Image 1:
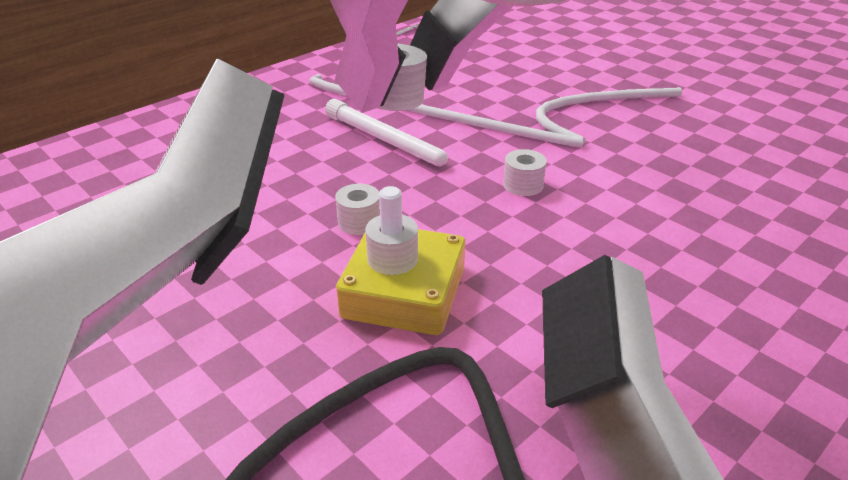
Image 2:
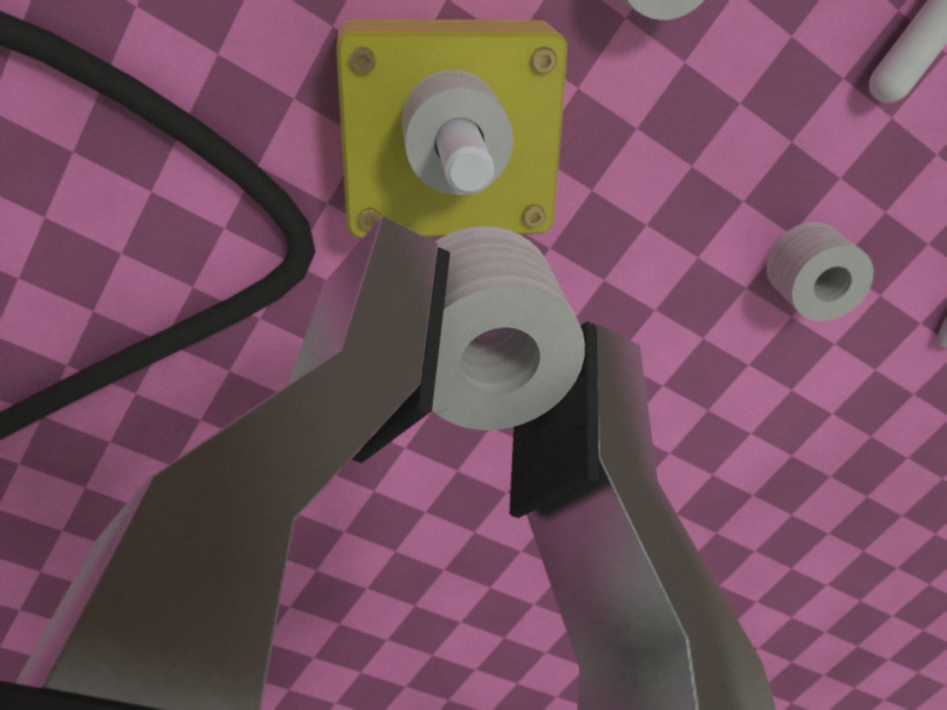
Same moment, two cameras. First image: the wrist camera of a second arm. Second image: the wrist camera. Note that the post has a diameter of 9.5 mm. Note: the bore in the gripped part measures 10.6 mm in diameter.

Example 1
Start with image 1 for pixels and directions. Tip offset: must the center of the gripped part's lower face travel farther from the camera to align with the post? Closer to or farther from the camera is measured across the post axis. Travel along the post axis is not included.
Yes
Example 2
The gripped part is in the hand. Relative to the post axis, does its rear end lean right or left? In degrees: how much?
4.3° right
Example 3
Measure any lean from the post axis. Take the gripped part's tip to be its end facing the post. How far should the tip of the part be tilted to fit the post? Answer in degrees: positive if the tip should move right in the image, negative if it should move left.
+4.3°
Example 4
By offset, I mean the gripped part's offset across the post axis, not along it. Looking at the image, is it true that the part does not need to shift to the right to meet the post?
Yes
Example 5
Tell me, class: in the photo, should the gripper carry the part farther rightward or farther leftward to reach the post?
It should carry it farther leftward.
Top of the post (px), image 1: (390, 191)
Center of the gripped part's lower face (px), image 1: (393, 98)
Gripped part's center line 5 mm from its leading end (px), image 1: (393, 85)
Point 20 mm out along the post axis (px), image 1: (388, 149)
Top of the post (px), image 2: (470, 172)
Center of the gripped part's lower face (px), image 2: (477, 296)
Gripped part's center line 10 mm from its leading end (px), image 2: (490, 333)
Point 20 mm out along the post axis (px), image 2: (484, 210)
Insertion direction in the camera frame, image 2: [-0.12, -0.51, 0.85]
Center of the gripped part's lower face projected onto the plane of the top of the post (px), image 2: (448, 192)
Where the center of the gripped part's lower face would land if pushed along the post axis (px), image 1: (396, 197)
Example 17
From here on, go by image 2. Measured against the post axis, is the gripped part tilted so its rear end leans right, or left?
Right
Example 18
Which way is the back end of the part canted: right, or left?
It's canted right.
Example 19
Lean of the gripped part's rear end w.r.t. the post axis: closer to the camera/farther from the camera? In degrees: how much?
4.3° farther
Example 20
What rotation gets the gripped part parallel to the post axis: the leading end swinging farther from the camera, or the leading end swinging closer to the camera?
Farther
